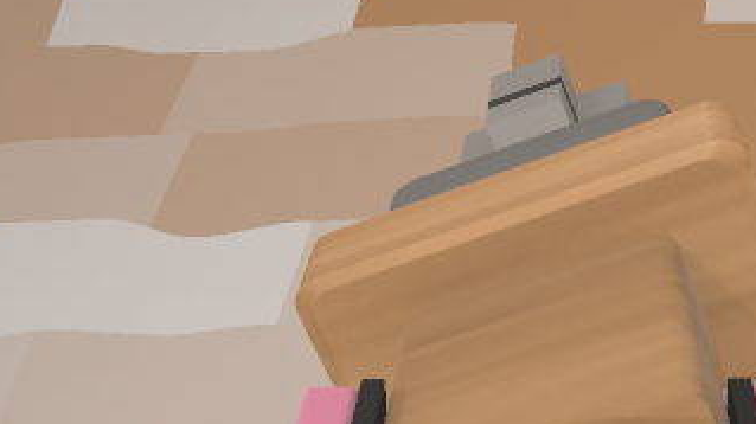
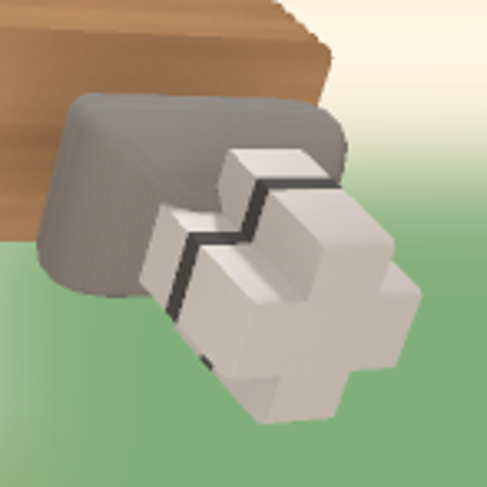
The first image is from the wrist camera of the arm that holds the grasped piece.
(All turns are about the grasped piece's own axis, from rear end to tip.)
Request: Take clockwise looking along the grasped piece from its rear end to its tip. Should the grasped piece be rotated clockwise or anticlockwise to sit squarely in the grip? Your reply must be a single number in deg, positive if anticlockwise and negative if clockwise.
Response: -21

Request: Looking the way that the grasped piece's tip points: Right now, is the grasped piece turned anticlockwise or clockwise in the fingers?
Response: Anticlockwise

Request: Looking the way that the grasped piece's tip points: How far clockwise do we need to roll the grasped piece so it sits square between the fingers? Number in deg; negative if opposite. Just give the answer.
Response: +21
